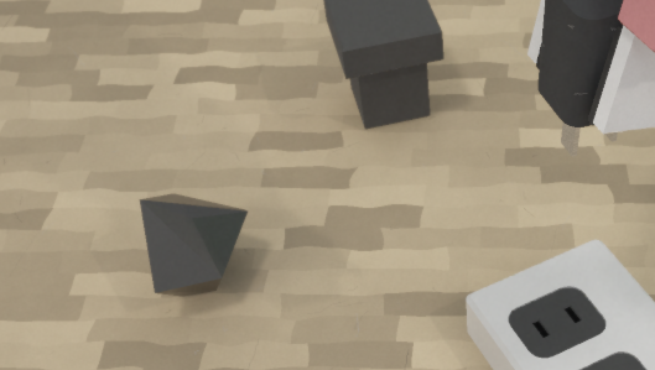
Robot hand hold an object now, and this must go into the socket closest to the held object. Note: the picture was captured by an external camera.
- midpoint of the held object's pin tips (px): [588, 142]
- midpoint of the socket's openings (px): [556, 321]
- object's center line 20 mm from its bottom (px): [596, 88]
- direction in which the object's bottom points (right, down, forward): [0.01, 0.61, 0.79]
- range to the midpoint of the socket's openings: 35.4 cm
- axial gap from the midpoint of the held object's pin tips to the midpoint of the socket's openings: 85.3 mm
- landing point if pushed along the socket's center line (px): [571, 328]
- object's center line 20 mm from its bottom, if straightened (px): [593, 86]
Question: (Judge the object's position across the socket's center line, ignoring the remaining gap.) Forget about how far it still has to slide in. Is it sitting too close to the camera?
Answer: Yes
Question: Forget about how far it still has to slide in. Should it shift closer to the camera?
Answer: No
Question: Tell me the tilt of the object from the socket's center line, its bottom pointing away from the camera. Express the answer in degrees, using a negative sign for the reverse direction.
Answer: 3.2
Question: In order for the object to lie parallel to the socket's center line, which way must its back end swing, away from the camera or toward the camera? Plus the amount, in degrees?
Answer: away, 3.2°
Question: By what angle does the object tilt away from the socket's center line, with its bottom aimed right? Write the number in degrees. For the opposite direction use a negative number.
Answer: -2.2
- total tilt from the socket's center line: 3.9°
